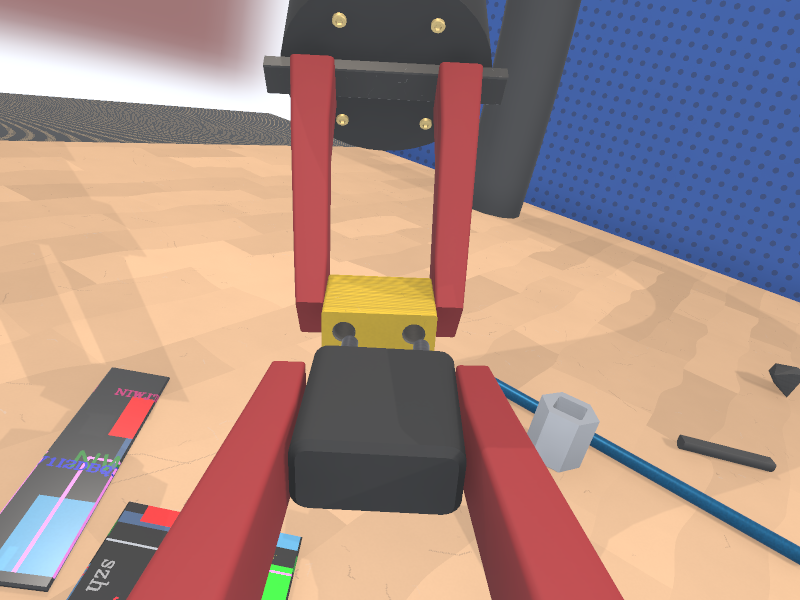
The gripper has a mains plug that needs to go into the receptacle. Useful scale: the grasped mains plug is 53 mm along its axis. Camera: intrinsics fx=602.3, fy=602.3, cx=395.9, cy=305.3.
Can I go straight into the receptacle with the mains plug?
Not yet. Swing the mains plug's tail end 2 degrees to the right and 2 degrees away from the viewer, pivoting on its tip. Shift the mains plug 2 mm to the left and 1 mm toward the viewer. Then slide it straight in.
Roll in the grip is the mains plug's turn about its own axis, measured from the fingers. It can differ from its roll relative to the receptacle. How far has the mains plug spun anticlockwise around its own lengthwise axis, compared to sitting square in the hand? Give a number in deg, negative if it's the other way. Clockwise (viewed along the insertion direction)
-1
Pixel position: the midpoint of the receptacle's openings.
(378, 333)
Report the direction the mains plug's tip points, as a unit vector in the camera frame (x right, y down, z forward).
[0.02, -0.44, 0.90]
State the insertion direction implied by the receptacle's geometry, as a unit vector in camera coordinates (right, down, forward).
[-0.02, -0.48, 0.88]
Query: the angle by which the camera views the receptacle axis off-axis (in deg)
31
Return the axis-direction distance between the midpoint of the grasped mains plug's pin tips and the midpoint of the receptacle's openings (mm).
4
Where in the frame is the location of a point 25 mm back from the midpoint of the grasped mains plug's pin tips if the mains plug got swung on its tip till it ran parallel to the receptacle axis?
(385, 401)
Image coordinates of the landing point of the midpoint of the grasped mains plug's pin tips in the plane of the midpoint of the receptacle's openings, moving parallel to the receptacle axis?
(385, 336)
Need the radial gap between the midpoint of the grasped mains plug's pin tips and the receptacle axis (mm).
2
